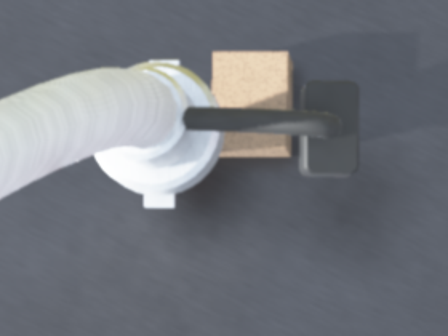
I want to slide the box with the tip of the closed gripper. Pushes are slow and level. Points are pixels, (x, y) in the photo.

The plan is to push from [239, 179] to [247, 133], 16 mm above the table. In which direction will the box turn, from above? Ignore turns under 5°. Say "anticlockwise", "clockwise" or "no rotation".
no rotation
